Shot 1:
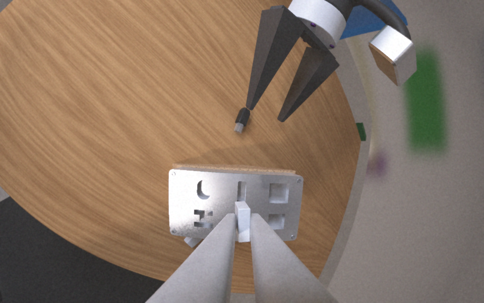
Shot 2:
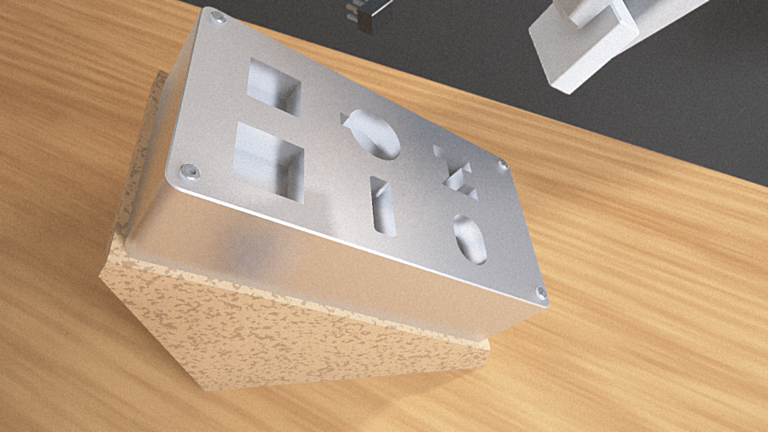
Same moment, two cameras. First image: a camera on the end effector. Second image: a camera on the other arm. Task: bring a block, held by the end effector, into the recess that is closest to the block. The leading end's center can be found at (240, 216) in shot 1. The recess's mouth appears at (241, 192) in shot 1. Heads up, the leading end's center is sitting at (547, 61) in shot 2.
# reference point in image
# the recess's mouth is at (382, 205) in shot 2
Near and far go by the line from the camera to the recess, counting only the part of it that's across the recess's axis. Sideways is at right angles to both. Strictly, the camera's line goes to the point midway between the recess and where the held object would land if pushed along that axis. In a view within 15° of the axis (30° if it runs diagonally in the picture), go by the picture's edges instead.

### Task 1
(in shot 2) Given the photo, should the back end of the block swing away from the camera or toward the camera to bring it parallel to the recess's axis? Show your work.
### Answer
If it were straight, the block would be seen about 75° from end-on
It's seen about 70° from end-on
Its back end leans 75 - 70 = 5° toward the camera, so its leading end points away from the camera
So: away
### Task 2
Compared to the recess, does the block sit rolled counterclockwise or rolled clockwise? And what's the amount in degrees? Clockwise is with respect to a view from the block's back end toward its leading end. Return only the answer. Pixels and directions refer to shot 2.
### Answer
counterclockwise, 3°
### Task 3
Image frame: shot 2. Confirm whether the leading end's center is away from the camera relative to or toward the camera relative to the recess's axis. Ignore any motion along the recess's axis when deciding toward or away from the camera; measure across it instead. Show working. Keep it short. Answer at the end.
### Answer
Leading end at (547, 61), recess at (382, 205)
Gap along the axis ≈ 66.0 mm
Pushed straight in, it lands at (390, 200)
Its miss has a component of 8.7 px away from the camera
Scale that way ≈ 1.84 px/mm
Offset = 8.7 / 1.84 = 4.7 mm
So: away
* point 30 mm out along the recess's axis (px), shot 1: (243, 199)
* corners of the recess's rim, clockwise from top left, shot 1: (238, 181), (246, 181), (245, 203), (236, 202)
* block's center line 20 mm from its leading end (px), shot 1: (244, 225)
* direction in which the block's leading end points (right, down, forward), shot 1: [-0.13, 0.06, 0.99]
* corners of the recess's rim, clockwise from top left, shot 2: (369, 174), (390, 182), (396, 238), (374, 230)
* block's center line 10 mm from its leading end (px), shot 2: (578, 31)
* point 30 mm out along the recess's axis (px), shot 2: (444, 150)
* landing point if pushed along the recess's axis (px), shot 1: (238, 195)
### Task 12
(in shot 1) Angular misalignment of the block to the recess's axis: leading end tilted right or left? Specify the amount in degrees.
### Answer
left, 5°
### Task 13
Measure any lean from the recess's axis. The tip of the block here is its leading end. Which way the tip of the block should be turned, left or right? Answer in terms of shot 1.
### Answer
It should be turned to the right.
